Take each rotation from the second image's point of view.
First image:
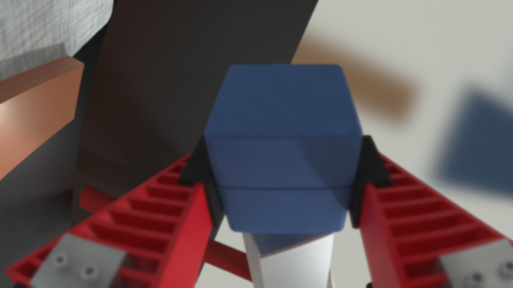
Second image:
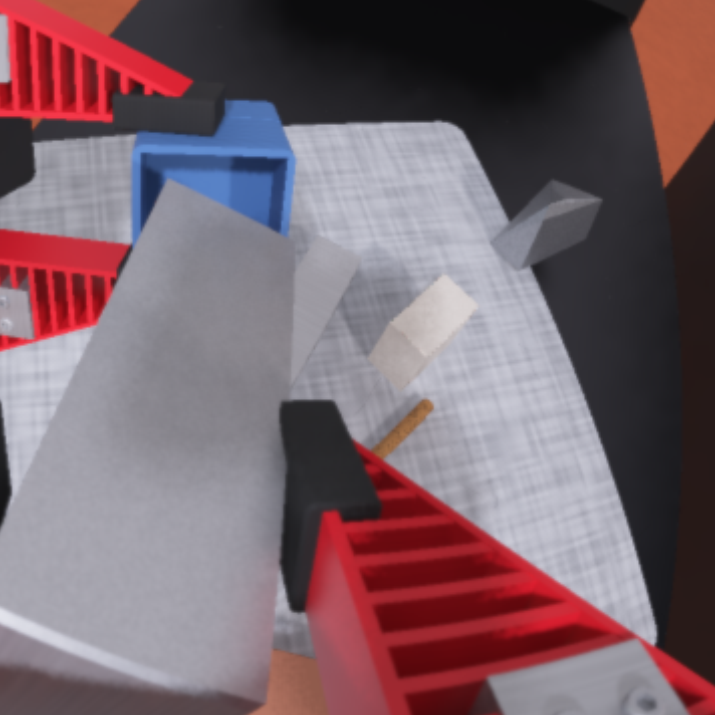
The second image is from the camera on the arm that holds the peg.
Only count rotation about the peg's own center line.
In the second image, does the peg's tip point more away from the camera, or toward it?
Away
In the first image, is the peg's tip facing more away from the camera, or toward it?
Toward
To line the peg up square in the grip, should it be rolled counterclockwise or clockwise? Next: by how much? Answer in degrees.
23 degrees counterclockwise
